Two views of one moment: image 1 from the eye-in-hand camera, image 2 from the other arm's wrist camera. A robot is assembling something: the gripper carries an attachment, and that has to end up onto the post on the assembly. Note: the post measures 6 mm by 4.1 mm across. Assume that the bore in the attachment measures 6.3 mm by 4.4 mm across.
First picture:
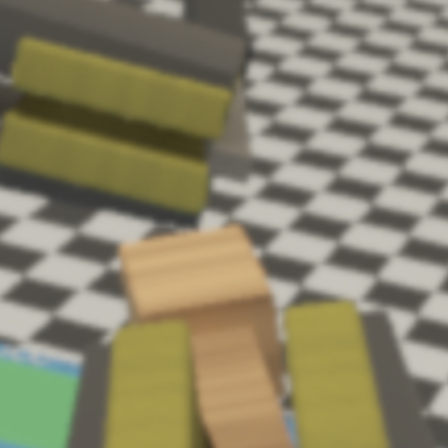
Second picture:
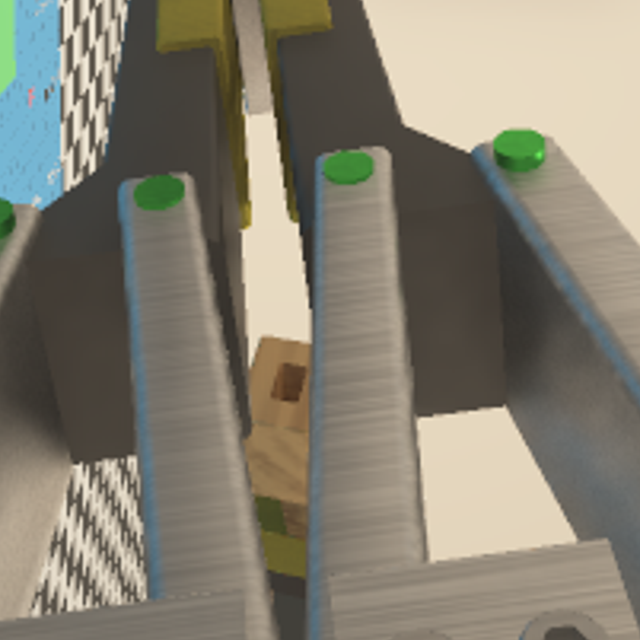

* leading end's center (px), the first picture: [186, 284]
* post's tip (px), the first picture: [230, 166]
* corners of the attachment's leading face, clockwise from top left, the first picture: [117, 243], [241, 223], [253, 322], [131, 343]
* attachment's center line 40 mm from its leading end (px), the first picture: [244, 435]
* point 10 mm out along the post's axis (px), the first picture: [232, 187]
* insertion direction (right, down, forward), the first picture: [-0.07, -0.37, 0.93]
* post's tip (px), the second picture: [260, 100]
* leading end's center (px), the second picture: [289, 382]
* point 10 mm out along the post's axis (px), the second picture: [268, 156]
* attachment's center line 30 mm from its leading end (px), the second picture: [304, 487]
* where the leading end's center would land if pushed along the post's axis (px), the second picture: [251, 132]
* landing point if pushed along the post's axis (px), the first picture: [183, 166]
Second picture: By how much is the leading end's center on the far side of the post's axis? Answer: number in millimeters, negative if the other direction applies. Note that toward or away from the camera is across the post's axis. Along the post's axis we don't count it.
-6.5
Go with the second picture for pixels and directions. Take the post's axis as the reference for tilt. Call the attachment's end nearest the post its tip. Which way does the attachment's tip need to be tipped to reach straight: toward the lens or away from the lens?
Away from the lens, by 8°.
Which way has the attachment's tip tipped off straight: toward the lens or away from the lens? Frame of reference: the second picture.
Toward the lens, by 8°.
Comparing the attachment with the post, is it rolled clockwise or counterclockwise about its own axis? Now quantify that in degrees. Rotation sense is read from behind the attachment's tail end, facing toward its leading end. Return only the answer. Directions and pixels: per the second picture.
counterclockwise, 20 deg
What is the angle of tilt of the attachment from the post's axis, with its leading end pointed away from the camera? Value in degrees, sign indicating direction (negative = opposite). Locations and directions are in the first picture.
-3
